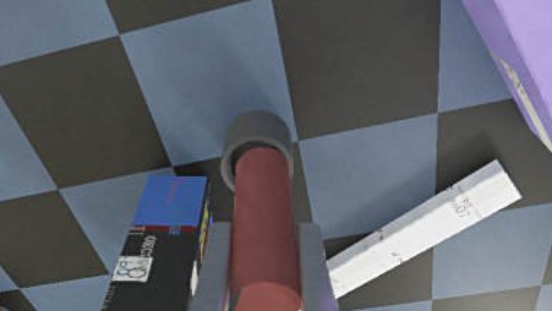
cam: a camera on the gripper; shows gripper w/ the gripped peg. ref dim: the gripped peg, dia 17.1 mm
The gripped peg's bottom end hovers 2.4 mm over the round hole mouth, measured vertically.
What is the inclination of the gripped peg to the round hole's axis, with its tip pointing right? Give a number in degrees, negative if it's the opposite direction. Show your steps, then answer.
Tip at (262, 170)
50 mm back along its center line: (264, 292)
If it were straight, that would be at (260, 282)
The difference has a component of 4.5 px right
At about 4.17 px/mm, that's 4.5 / 4.17 = 1.1 mm
Its rear end leans asin(1.1 / 50) = 1° that way, so its tip points left
Answer: -1
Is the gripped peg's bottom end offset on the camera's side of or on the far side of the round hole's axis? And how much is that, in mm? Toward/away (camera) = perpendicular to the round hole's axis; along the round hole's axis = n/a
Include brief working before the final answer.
Tip at (262, 170), round hole at (256, 168)
Gap along the axis ≈ 2.4 mm
Pushed straight in, it lands at (262, 166)
Its miss has a component of 2.6 px towards the camera
Scale that way ≈ 2.69 px/mm
Offset = 2.6 / 2.69 = 1.0 mm
Answer: 1.0 mm to the camera's side
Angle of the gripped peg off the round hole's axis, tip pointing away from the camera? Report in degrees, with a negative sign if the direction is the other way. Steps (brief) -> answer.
If it were straight, the gripped peg would be seen about 32° from end-on
It's seen about 36° from end-on
Its rear end leans 36 - 32 = 4° away from the camera, so its tip points towards the camera
Answer: -4
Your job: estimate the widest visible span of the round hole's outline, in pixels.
54
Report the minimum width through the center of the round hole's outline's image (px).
47
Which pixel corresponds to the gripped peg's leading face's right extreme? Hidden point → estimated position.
(289, 170)
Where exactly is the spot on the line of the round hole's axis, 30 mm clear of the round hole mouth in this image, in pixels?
(255, 226)
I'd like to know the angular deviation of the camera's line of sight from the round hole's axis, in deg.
31
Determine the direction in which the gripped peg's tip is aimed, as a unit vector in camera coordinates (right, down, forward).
[0.01, -0.72, 0.70]
